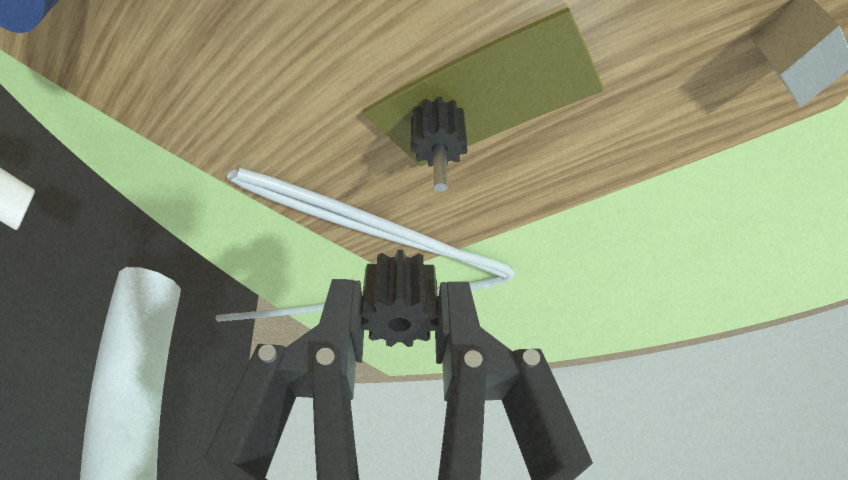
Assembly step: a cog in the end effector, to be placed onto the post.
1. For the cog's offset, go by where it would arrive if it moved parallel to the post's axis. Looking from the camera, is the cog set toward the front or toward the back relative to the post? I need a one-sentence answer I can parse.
It is set toward the front.
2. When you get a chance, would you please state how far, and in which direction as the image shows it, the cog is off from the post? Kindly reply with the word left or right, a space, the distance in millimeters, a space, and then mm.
left 14.0 mm
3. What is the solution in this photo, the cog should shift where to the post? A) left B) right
B
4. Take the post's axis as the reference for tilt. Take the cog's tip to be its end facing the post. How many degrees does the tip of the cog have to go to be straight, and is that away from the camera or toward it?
19°, toward the camera
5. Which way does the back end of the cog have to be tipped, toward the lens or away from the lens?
Away from the lens
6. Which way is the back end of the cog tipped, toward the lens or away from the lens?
Toward the lens
